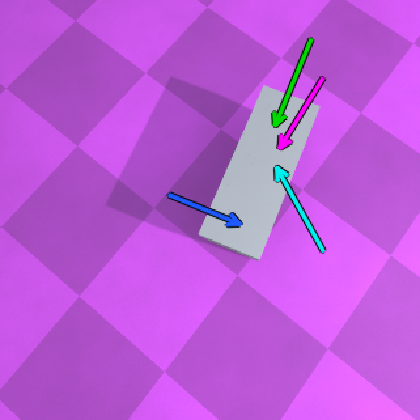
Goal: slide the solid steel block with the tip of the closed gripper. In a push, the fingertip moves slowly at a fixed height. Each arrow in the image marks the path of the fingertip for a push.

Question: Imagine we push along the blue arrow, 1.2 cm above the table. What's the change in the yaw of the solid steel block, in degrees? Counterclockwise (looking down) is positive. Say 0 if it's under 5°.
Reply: 30
